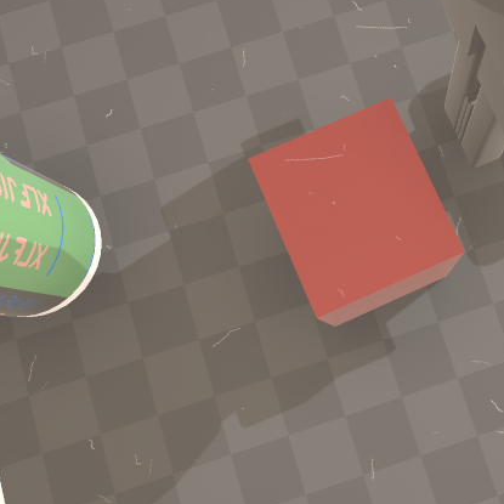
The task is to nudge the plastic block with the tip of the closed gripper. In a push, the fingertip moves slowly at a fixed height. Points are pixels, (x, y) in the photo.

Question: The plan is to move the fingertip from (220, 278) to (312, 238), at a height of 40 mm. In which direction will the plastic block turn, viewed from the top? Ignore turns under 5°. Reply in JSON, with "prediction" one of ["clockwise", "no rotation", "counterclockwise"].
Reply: {"prediction": "no rotation"}
